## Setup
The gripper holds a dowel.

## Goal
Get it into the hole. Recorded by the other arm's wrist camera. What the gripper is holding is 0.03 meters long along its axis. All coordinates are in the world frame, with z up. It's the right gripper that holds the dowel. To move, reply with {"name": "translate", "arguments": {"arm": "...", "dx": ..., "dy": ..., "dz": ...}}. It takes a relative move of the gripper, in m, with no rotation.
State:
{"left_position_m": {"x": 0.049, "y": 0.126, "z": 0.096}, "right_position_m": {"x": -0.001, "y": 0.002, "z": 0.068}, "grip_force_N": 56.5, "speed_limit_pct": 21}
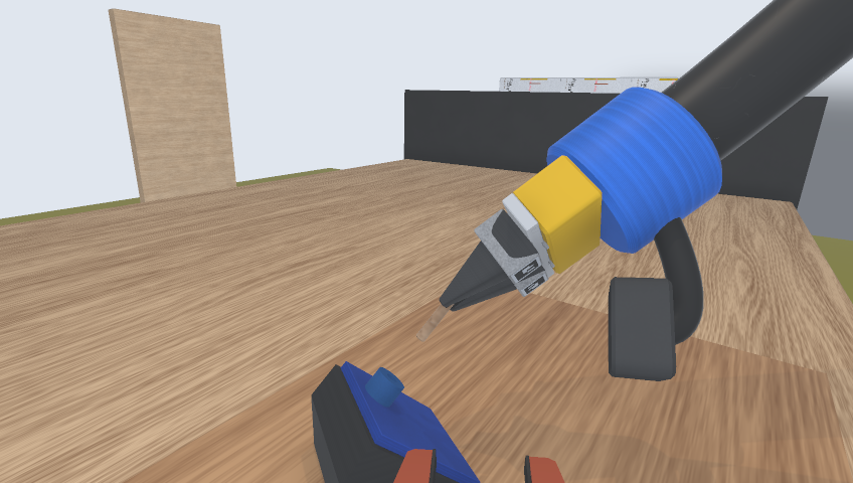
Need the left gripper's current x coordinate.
0.049
